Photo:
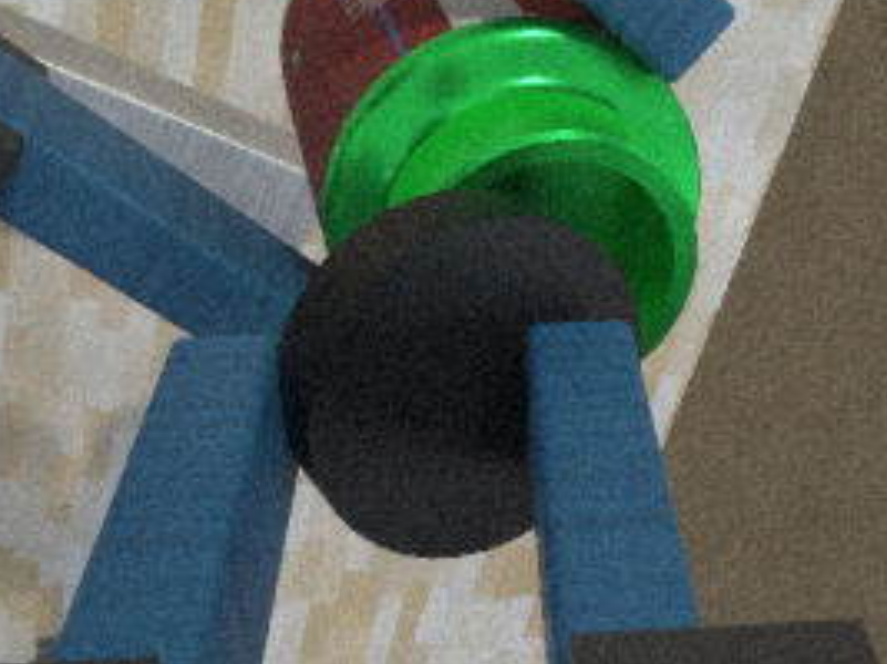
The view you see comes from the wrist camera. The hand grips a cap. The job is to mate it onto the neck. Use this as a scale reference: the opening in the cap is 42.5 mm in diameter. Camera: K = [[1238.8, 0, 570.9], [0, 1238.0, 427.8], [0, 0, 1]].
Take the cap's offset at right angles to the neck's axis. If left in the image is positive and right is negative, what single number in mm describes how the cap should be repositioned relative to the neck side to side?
-17.4 mm

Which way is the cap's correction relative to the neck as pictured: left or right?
Right

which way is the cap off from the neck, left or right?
left

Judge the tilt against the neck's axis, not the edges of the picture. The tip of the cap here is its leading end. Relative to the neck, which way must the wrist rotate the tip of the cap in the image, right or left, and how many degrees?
Right, 16 degrees
